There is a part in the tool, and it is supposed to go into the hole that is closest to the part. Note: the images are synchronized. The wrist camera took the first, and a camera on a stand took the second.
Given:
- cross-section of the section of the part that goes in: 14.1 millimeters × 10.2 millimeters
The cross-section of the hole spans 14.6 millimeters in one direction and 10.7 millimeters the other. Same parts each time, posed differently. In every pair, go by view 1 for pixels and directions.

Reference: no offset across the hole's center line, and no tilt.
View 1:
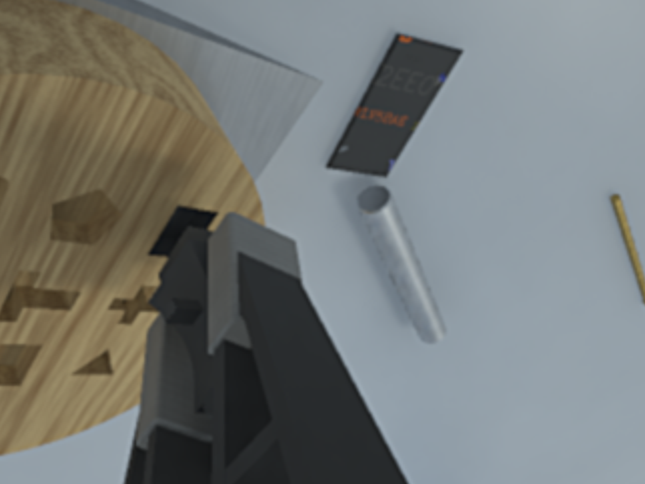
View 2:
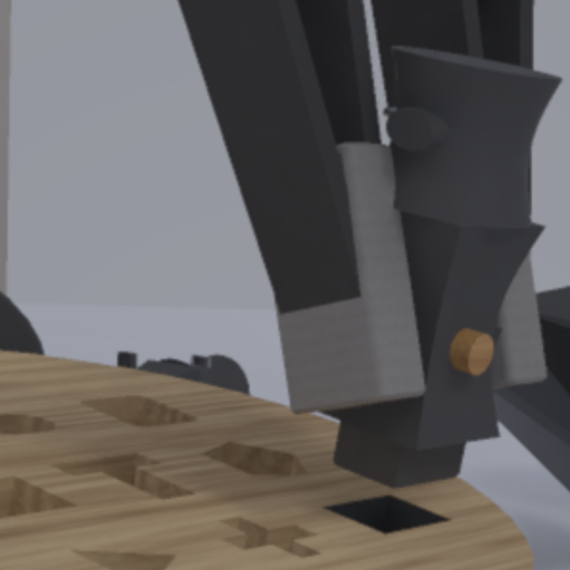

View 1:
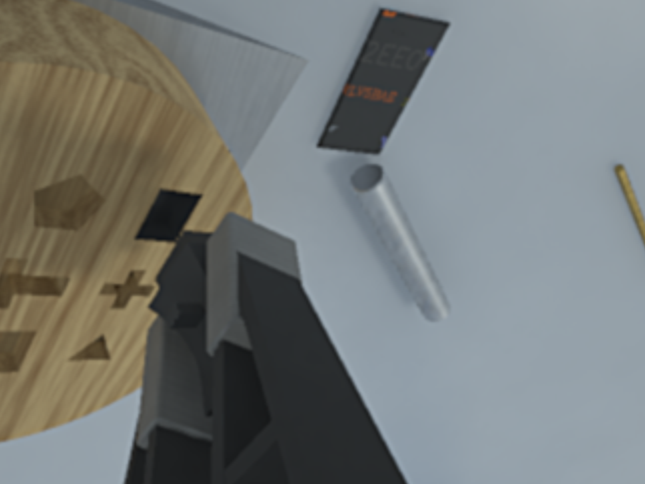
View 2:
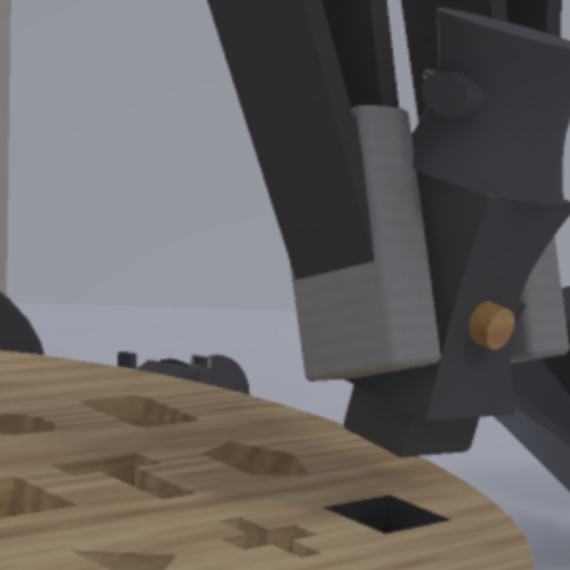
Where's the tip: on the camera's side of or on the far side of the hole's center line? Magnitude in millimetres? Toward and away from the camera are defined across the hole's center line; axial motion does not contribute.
1.6 mm to the far side

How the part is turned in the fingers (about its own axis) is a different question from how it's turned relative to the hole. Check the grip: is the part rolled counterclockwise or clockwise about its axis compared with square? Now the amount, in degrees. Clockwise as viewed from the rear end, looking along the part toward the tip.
0°

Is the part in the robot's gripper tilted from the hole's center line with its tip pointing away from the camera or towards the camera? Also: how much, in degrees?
2° towards
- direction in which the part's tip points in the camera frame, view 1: [-0.43, -0.72, 0.54]

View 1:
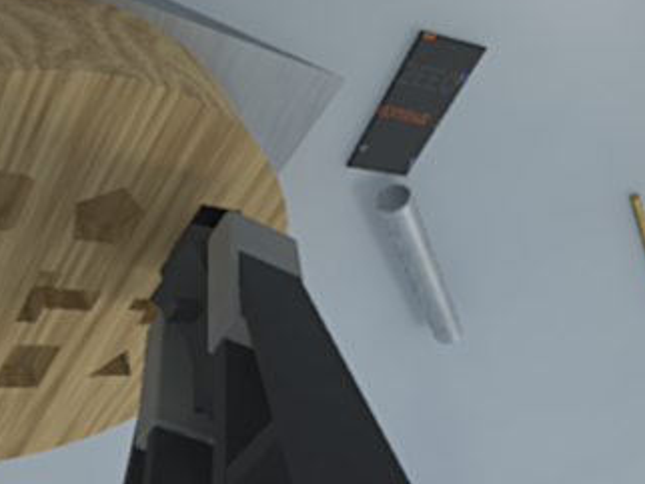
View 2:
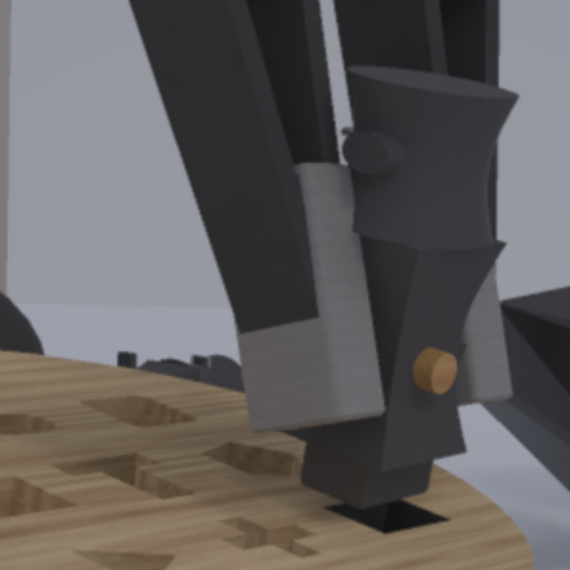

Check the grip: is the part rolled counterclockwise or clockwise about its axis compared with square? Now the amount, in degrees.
0°

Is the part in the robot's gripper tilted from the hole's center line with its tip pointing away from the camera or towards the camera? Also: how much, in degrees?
1° towards
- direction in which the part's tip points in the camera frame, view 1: [-0.34, -0.76, 0.55]

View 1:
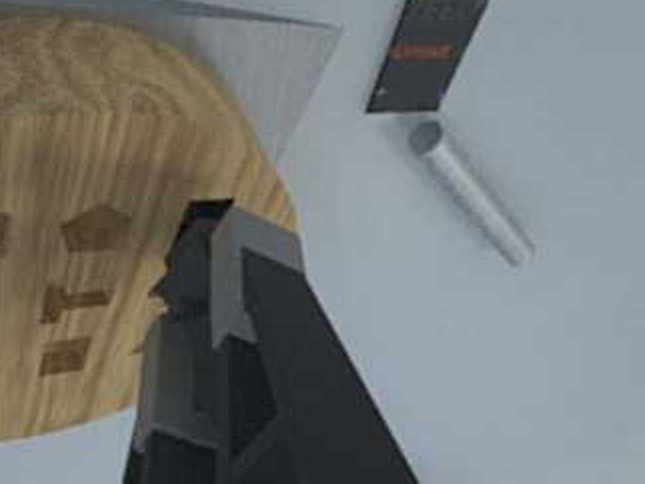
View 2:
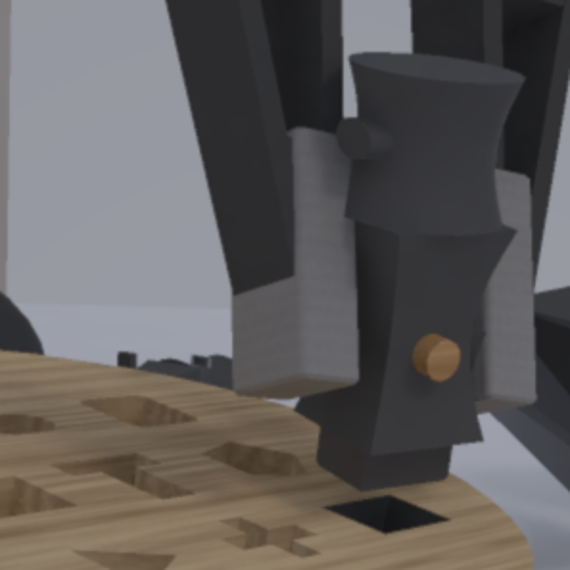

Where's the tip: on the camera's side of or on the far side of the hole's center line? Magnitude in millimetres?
1.7 mm to the camera's side

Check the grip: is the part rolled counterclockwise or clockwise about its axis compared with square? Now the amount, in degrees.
0°

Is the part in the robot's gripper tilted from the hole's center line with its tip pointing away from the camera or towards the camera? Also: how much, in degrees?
5° towards
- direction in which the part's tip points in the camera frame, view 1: [-0.31, -0.85, 0.44]
